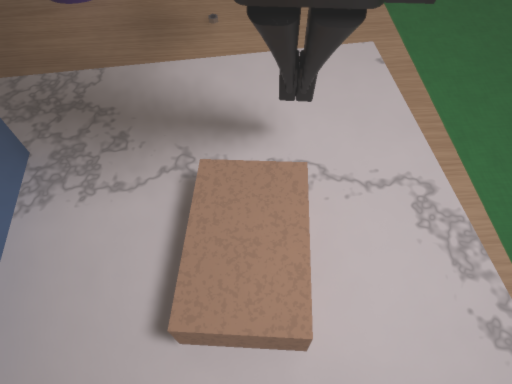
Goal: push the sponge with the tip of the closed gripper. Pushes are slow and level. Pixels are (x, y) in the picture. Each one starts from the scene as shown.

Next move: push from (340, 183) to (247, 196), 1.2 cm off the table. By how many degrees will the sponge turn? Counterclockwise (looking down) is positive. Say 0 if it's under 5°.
33

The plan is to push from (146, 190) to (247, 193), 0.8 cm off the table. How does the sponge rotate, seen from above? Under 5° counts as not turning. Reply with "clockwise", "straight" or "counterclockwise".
clockwise

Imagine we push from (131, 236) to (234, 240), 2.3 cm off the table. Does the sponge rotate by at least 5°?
No

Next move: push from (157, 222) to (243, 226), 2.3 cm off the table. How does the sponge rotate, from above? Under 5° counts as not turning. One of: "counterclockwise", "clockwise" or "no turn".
clockwise

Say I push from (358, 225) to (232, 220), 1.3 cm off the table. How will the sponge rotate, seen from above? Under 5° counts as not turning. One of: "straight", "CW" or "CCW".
CCW

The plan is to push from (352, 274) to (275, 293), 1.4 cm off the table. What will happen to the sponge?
It slides, and turns clockwise by about 20° (seen from above).

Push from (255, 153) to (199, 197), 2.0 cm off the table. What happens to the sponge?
It slides, and turns counterclockwise by about 25° (seen from above).

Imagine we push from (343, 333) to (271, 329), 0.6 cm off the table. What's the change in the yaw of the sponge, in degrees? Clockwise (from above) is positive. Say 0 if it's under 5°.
20

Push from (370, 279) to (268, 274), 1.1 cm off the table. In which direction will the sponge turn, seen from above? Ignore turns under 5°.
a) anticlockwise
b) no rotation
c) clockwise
c
